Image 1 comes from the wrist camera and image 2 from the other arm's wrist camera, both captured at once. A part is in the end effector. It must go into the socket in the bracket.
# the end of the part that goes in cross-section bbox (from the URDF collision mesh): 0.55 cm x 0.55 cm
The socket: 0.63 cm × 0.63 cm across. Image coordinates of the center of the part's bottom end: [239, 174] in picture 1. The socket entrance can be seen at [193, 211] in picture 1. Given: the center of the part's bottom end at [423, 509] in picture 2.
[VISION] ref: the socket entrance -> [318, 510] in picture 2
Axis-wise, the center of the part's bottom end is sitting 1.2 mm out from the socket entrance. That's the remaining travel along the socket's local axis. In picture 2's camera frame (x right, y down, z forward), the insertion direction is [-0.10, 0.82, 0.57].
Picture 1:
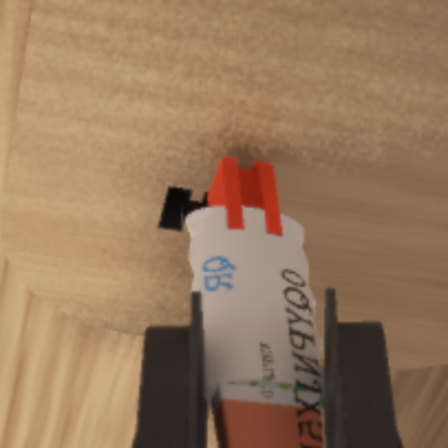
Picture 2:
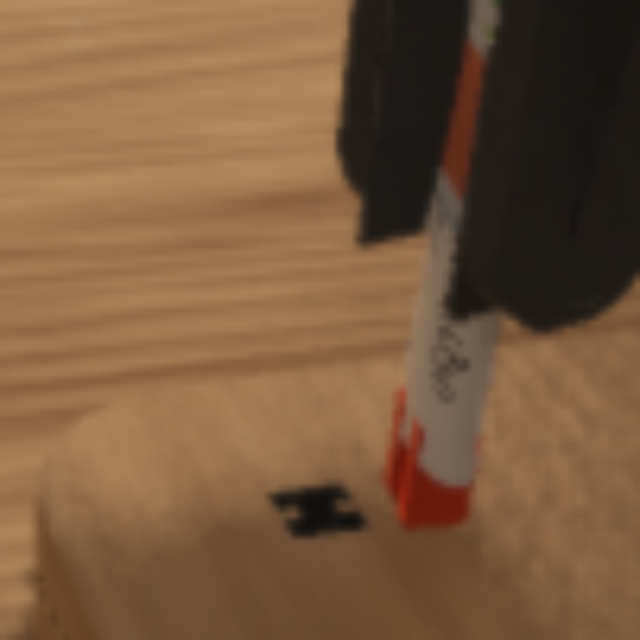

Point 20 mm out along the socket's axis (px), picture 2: [339, 293]
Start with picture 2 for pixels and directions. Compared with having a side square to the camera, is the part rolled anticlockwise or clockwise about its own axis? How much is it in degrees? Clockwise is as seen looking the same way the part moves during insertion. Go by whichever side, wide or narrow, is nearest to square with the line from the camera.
Unclear from this view: probably between 2 degrees anticlockwise and 40 degrees anticlockwise. A closer look or another angle would help.
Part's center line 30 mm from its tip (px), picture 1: [267, 417]
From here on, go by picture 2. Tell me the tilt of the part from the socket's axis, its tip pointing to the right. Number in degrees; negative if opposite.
-2
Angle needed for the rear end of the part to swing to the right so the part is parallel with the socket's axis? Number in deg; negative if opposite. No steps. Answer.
-2
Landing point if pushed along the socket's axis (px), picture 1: [239, 166]
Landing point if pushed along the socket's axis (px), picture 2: [422, 521]
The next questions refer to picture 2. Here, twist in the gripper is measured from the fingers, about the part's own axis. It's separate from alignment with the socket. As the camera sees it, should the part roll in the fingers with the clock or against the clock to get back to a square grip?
against the clock
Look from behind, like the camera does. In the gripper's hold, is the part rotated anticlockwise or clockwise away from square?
It's rotated clockwise by 18 degrees.
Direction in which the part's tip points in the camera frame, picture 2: [-0.14, 0.76, 0.63]
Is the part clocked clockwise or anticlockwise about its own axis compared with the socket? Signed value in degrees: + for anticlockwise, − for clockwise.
-4
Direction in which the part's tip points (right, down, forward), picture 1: [-0.10, -0.65, 0.75]
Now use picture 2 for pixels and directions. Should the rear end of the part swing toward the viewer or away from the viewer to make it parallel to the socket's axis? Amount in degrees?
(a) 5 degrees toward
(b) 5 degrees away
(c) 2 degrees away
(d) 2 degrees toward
b
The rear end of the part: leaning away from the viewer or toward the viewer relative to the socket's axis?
Toward
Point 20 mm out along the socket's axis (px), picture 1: [186, 361]
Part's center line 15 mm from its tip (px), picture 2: [450, 358]
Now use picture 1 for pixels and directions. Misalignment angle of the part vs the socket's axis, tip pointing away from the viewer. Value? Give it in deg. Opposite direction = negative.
-1
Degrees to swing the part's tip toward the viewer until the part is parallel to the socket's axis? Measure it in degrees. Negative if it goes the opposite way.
-1
